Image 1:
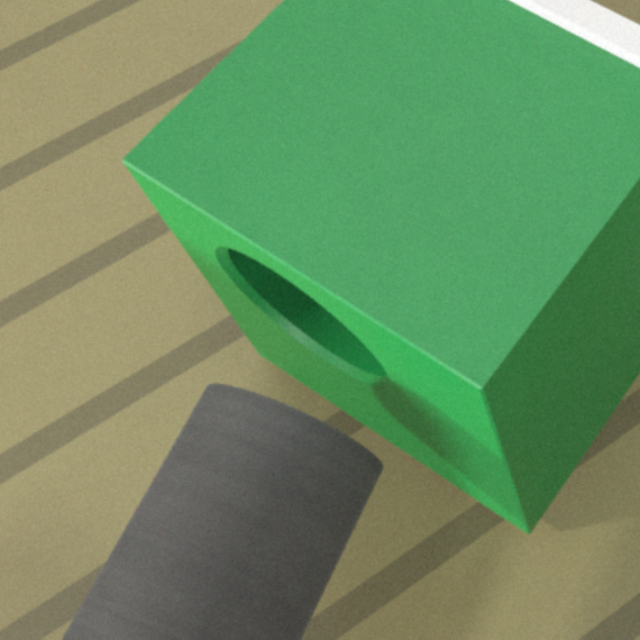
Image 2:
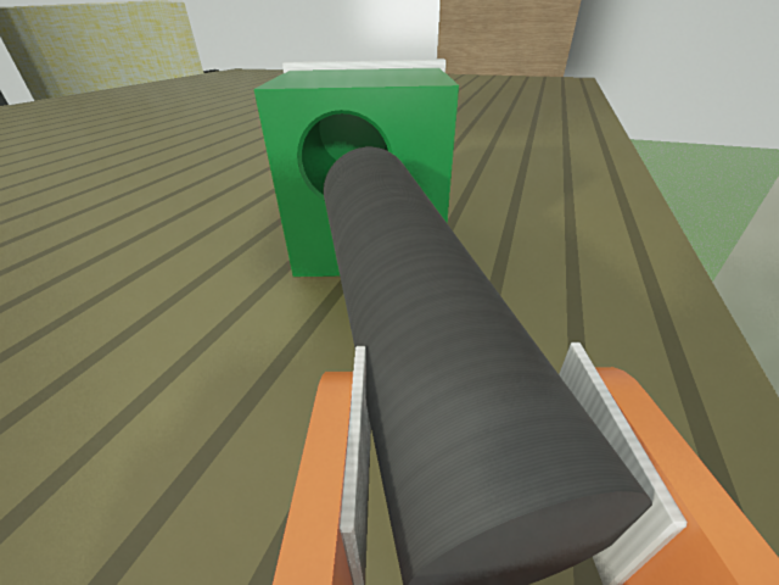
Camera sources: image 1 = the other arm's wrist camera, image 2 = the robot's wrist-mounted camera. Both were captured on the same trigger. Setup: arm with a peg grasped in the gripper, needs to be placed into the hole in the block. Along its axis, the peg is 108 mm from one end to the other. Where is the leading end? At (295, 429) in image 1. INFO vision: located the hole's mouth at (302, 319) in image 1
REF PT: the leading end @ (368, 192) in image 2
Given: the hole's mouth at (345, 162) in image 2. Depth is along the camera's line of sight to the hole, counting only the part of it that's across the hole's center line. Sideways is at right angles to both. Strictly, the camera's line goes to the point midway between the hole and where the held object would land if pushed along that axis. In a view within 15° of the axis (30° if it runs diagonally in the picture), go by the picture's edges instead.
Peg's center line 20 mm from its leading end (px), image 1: (231, 551)
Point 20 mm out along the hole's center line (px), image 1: (215, 420)
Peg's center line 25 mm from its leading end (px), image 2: (383, 226)
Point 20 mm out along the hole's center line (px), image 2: (340, 182)
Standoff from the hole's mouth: 13.6 mm
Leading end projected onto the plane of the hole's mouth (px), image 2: (369, 178)
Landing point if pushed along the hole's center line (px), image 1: (351, 360)
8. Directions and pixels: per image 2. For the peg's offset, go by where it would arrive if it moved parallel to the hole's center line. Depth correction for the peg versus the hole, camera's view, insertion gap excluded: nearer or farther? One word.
nearer
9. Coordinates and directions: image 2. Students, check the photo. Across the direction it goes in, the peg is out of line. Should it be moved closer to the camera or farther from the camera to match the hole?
Closer
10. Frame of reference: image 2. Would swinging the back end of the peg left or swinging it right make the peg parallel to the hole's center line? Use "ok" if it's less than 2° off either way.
Left
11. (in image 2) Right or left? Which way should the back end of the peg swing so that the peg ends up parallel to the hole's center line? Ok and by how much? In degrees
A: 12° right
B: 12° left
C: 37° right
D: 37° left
B
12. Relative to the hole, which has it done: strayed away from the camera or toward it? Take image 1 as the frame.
away
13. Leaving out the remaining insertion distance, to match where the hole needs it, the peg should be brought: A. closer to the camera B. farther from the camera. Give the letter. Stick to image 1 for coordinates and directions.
A
